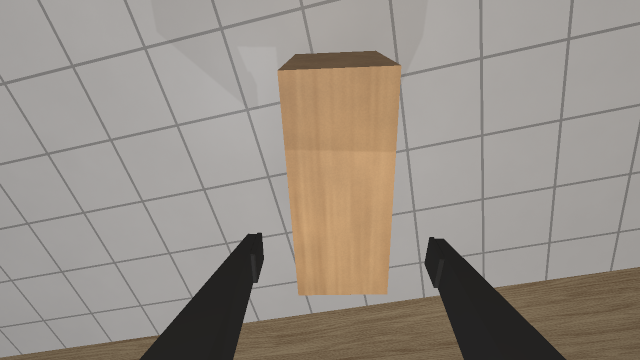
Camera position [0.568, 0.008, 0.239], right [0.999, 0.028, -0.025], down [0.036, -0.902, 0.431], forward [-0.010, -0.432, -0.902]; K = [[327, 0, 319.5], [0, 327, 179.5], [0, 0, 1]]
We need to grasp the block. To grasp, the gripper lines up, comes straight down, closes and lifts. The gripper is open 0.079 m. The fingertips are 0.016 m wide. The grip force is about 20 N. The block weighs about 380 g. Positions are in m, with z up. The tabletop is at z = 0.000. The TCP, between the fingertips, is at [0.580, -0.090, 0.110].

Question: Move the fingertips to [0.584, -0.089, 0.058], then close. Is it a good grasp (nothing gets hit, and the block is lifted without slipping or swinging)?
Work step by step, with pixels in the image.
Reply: Open fingertips: [284, 194] and [410, 197]
Their height above the table: 0.058 m
Way in: clear.
The fingers overlap it by 0.029 m from their tips.
Width at the pads: 0.055 m
Once gripped, the pads press on it head-on.
Weight: about 380 g
Center of mass: [338, 167], 0.013 m horizontally from the middle of where it's gripped
The pads can hold that.
Answer: Yes
